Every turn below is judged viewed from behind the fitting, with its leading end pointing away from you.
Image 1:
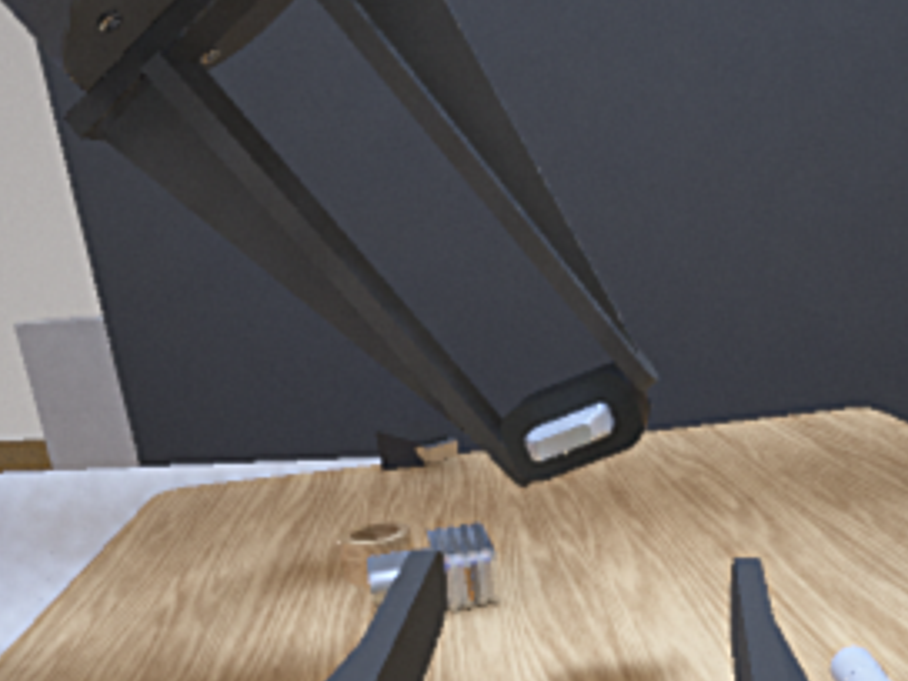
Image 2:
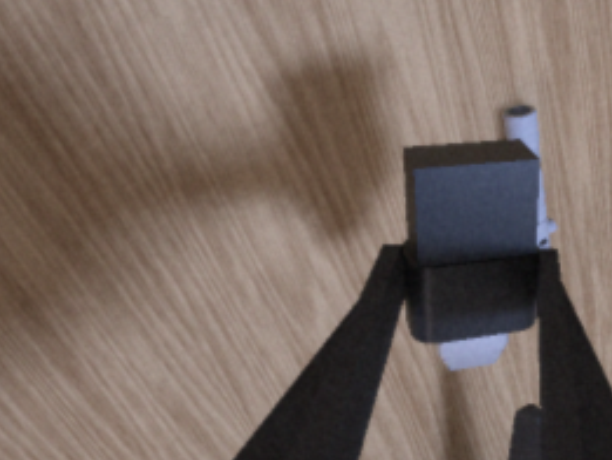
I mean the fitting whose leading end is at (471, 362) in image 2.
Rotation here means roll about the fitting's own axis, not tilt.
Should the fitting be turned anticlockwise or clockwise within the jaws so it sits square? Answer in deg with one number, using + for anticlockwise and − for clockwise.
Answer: -18
